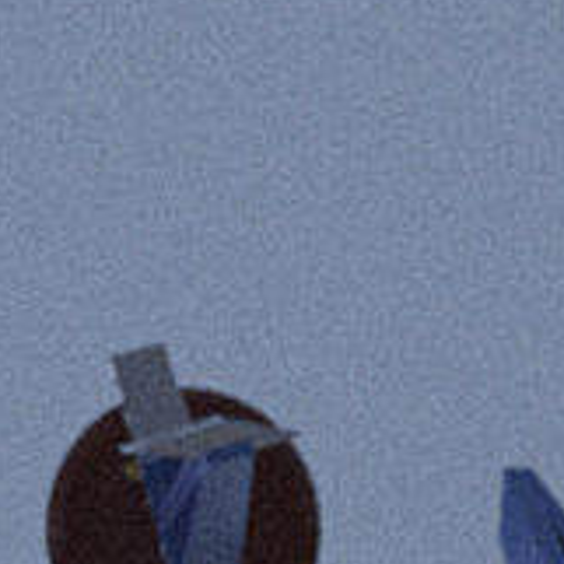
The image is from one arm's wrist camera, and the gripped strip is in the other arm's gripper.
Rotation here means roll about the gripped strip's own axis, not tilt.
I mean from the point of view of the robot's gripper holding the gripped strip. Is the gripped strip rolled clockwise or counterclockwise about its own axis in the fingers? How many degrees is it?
counterclockwise, 2°

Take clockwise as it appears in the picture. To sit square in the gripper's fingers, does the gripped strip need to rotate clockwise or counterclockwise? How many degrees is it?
counterclockwise, 2°
